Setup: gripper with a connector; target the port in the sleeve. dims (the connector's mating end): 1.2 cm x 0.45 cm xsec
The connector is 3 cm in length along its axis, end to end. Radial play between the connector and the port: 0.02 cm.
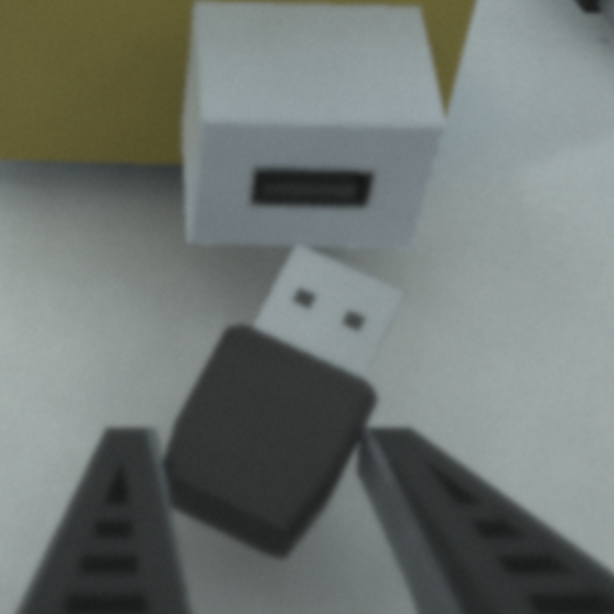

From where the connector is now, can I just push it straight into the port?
No. Swing the connector's back end 28° right and 7° closer to the camera, pivoting on its tip. Turn it 6° counterclockwise, as seen from its back end. Move the connector 2.3 mm left and 3.2 mm closer to the camera. Then slide it straight in.
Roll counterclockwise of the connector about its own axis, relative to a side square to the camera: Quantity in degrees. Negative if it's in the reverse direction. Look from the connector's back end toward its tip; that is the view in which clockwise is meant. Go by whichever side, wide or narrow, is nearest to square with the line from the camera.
3
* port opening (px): (311, 188)
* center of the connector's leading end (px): (346, 278)
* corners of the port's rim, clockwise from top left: (255, 168), (374, 171), (366, 207), (249, 204)
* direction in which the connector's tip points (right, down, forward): [0.47, -0.80, 0.38]
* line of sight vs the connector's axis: 56°
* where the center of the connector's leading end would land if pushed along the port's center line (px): (336, 207)
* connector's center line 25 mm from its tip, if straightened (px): (373, 468)
